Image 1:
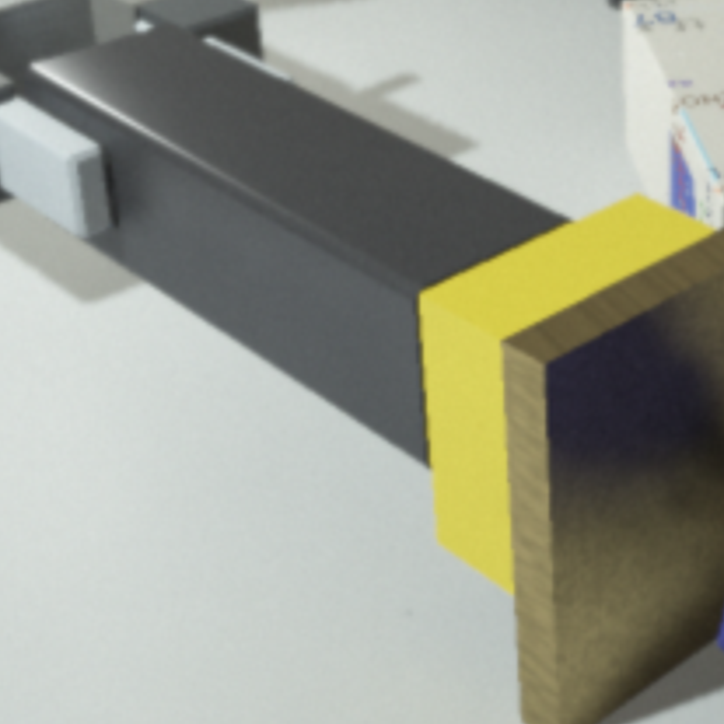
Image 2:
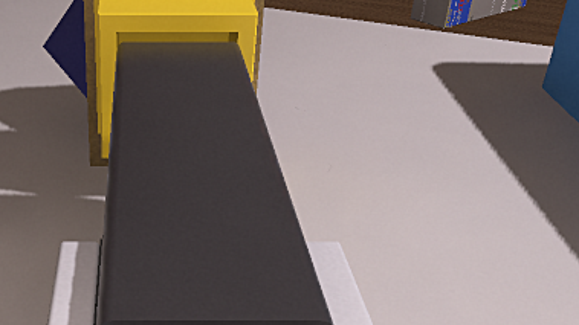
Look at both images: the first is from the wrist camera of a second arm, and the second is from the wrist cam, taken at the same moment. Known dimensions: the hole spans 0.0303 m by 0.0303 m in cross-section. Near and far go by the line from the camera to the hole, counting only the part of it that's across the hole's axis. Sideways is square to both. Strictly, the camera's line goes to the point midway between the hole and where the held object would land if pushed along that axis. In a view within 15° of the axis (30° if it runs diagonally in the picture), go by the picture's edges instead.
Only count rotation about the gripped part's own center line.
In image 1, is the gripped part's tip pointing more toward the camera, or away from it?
Toward
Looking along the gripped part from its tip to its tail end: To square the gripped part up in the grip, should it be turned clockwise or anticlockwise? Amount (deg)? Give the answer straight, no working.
0 deg
